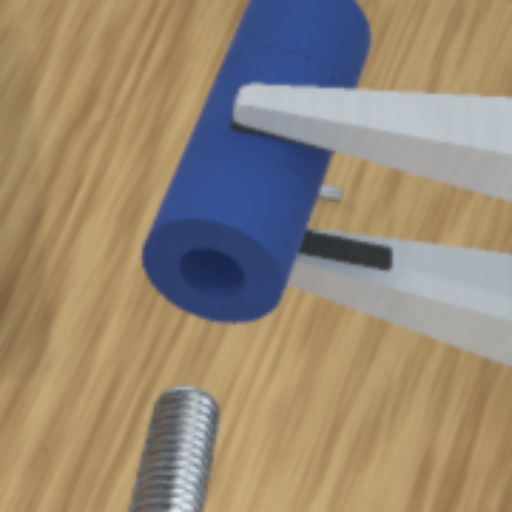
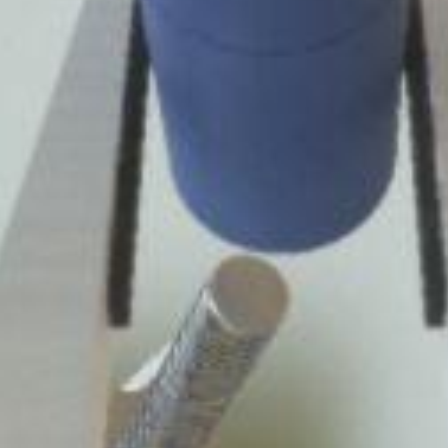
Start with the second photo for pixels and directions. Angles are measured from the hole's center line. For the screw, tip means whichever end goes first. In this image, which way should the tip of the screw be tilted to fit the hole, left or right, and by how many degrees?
Left, 17 degrees
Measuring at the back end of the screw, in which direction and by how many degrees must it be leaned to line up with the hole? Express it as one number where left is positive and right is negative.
-17°
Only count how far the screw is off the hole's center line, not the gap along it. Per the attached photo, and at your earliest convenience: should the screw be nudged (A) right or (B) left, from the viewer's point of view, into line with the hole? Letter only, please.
A
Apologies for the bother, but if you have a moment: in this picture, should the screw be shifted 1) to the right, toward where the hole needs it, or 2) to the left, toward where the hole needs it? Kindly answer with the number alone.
1
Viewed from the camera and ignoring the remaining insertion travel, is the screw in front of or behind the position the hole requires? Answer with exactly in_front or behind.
in_front
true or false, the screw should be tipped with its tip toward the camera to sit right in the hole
true
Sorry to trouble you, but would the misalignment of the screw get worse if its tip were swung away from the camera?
Yes
